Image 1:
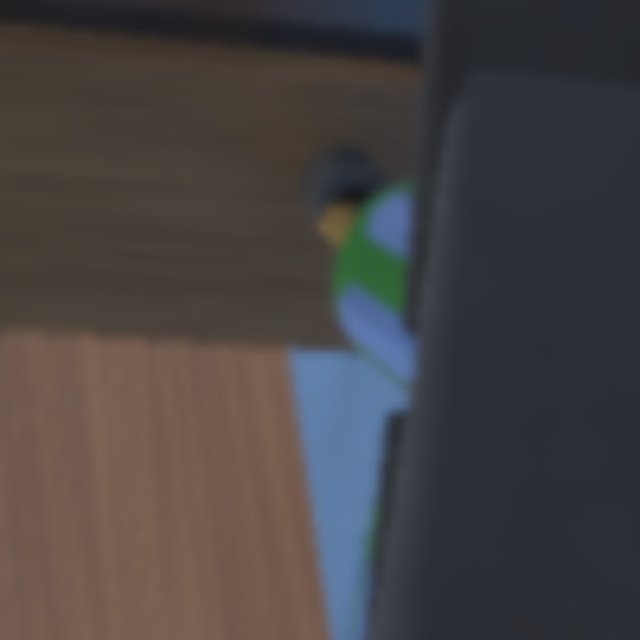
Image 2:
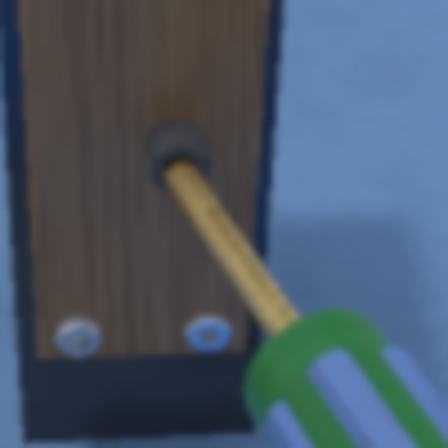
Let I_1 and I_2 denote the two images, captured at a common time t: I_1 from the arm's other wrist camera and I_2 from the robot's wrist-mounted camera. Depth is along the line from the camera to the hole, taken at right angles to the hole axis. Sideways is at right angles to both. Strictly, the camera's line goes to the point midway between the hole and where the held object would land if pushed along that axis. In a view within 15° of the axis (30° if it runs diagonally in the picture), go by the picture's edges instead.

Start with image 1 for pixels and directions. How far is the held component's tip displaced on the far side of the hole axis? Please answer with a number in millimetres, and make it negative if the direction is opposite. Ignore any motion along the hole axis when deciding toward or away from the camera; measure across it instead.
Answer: -1.2

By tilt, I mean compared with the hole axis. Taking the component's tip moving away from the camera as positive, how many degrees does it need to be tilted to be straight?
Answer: -17°

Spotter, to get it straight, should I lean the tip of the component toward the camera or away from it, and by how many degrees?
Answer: Toward the camera, 17°

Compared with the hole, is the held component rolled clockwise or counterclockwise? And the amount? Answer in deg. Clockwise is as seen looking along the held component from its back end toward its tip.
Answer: Unclear from this view: somewhere between 16 deg clockwise and 22 deg counterclockwise. A closer look or another angle would help.

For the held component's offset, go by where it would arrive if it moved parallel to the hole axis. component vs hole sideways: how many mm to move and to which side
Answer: 2.0 mm, right

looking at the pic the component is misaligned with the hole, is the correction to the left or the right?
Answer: to the right
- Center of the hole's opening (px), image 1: (354, 205)
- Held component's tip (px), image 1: (339, 222)
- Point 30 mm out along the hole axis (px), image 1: (444, 348)
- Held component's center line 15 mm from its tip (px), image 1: (371, 241)
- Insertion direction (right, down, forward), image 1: [-0.26, -0.27, 0.93]
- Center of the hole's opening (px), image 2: (179, 170)
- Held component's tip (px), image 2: (179, 175)
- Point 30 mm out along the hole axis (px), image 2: (199, 344)
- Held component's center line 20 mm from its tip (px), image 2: (243, 268)
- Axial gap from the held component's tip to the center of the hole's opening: 3.7 mm
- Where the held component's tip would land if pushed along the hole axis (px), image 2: (177, 155)
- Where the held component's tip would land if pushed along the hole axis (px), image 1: (329, 206)

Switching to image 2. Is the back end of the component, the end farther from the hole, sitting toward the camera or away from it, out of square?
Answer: Toward the camera

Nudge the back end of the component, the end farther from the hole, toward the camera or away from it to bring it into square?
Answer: Away from it
